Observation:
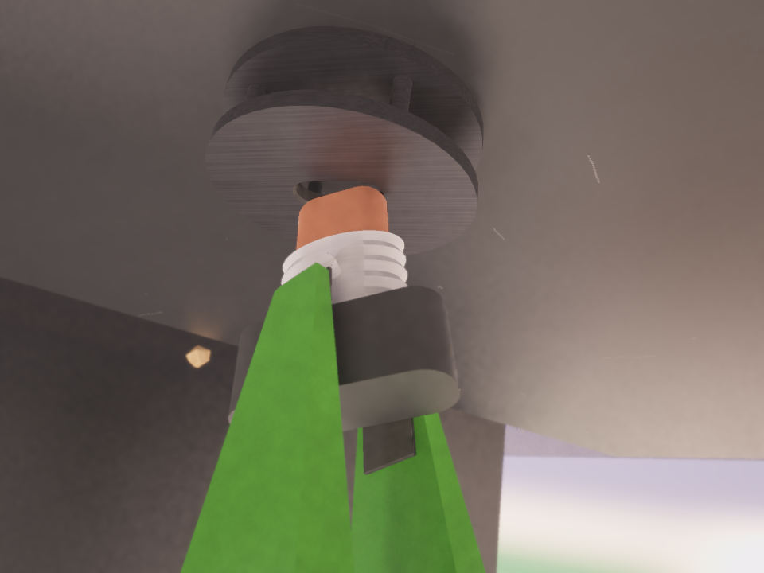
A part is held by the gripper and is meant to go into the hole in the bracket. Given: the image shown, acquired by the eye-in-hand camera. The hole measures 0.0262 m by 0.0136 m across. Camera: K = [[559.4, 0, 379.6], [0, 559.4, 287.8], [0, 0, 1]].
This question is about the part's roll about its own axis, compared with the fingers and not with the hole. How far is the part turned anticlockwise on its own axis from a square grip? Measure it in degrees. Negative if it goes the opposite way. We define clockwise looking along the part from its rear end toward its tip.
-23
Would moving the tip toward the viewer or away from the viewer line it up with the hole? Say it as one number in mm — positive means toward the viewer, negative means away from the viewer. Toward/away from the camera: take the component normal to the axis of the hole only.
-0.9
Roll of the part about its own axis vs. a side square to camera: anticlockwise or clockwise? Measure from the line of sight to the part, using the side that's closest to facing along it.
Anticlockwise
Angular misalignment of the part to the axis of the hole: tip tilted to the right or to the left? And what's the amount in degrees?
Left, 7°
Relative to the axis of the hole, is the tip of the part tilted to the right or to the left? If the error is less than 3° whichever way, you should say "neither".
Left
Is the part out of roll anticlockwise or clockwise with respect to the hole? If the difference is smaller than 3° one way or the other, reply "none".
Anticlockwise
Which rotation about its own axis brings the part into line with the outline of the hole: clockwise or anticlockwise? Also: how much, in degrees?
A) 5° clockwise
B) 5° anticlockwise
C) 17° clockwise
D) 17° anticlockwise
A
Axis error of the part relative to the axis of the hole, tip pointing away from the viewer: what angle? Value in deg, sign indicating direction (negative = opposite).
21
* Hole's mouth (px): (338, 195)
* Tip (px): (342, 209)
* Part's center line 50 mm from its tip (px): (342, 353)
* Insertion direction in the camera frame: [0.14, -0.92, 0.37]
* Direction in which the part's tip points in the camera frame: [-0.04, -0.75, 0.66]
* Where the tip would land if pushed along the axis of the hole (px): (345, 195)
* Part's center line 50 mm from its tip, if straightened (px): (309, 379)
